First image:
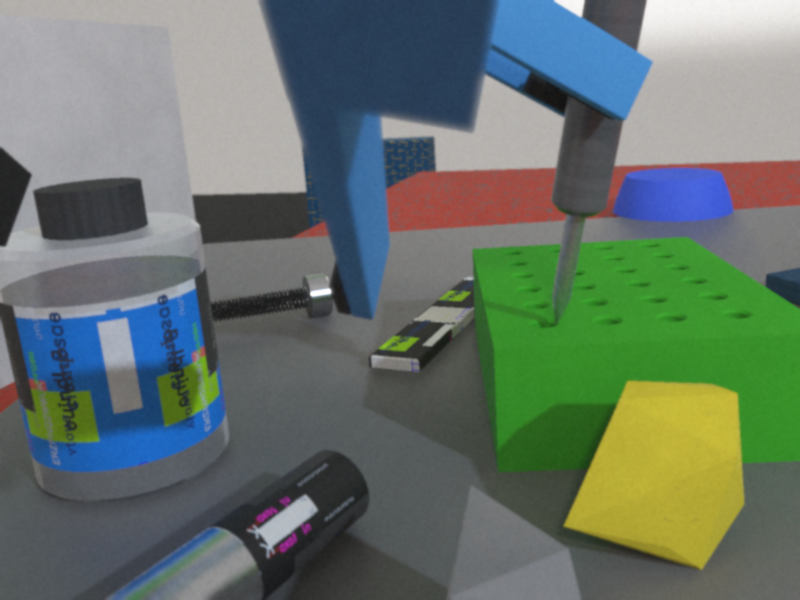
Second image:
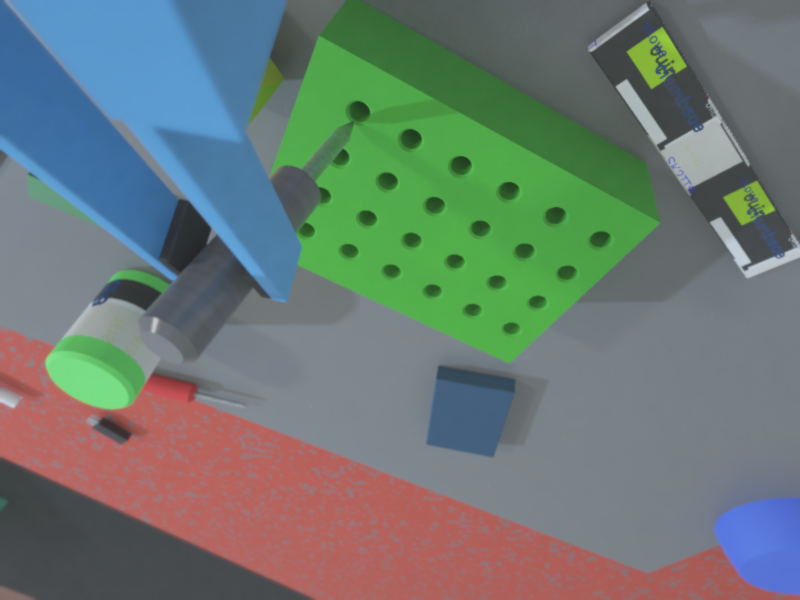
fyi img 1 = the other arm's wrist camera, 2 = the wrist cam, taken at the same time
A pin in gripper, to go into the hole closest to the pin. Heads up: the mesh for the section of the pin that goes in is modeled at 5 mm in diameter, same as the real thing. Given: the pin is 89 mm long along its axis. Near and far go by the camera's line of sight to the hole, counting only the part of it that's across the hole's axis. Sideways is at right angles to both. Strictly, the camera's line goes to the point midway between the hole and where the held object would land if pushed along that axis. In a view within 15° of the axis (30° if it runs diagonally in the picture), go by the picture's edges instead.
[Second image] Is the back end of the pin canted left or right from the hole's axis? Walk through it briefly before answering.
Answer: Tip at [353, 122]
50 mm back along its center line: [263, 227]
If it were straight, that would be at [301, 224]
The difference has a component of 32.9 px left
At about 4.37 px/mm, that's 32.9 / 4.37 = 7.5 mm
Its back end leans asin(7.5 / 50) = 9° that way, so its tip points right
So: left

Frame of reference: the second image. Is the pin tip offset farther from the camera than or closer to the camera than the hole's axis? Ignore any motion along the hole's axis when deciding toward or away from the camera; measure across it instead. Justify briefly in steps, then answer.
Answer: The second image: tip at [353, 122], hole at [358, 112]
The first image: tip at [556, 322], hole at [543, 323]
Let g be the gap along the axis, d the offset away from the second image's camera, and s the offset to the right in the second image
s ≈ -0.3 mm
In the second image it looks 3.1 mm out along the axis: 0.5 g + 0.87 d = 3.1
In the first image it looks 0.2 mm out along the axis: 0.95 g + 0.03 d + 0.32 s = 0.2
Solving: g = 0.2 mm, d = 3.4 mm
So: farther

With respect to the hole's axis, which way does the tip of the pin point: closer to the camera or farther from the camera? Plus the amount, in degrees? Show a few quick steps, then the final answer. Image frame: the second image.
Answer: Tip at [353, 122]
50 mm back along its center line: [263, 227]
If it were straight, that would be at [301, 224]
The difference has a component of 23.6 px farther from the camera
At about 3.11 px/mm, that's 23.6 / 3.11 = 7.6 mm
Its back end leans asin(7.6 / 50) = 9° that way, so its tip points closer to the camera
So: closer, 9 deg
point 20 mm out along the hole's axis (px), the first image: [542, 251]
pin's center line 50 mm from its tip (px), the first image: [590, 139]
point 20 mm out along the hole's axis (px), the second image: [341, 147]
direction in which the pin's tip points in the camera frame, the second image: [0.38, -0.70, 0.61]
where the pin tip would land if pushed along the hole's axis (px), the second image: [353, 121]
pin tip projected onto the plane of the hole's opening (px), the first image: [556, 323]
